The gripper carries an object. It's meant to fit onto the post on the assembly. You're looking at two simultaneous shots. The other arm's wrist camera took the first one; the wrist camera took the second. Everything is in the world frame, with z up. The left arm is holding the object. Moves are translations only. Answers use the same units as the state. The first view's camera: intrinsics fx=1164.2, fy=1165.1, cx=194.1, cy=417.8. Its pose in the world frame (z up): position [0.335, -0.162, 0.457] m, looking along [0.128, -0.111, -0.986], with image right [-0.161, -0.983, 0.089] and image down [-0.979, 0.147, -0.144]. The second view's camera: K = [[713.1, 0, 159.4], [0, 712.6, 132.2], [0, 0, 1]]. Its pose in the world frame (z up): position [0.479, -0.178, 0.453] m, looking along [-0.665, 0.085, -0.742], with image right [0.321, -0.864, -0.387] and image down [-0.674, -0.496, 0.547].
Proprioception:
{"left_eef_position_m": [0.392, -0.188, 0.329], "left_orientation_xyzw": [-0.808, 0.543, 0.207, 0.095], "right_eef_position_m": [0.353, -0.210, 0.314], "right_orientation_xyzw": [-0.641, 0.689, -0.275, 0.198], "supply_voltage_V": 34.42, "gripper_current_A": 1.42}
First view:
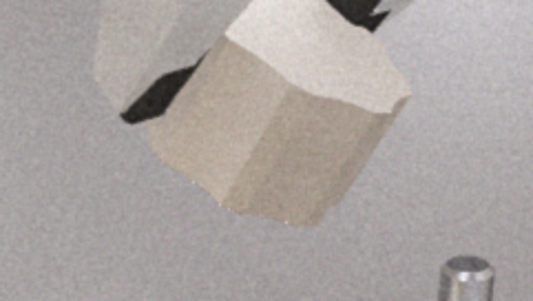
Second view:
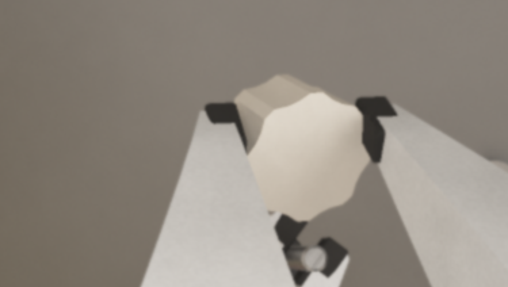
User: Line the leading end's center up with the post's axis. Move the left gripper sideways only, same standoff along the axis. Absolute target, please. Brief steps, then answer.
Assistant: Now at [0.392, -0.188, 0.329]
Move by [-0.012, -0.022, 0.014]
x: 0.392 - 0.012 = 0.380
y: -0.188 - 0.022 = -0.210
z: 0.329 + 0.014 = 0.343
Final answer: [0.380, -0.210, 0.343]

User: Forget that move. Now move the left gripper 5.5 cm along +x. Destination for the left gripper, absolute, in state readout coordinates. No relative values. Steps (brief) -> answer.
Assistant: Now at [0.392, -0.188, 0.329]
Move by [0.055, 0.000, 0.000]
x: 0.392 + 0.055 = 0.447
y: -0.188 + 0.000 = -0.188
z: 0.329 + 0.000 = 0.329
Final answer: [0.447, -0.188, 0.329]
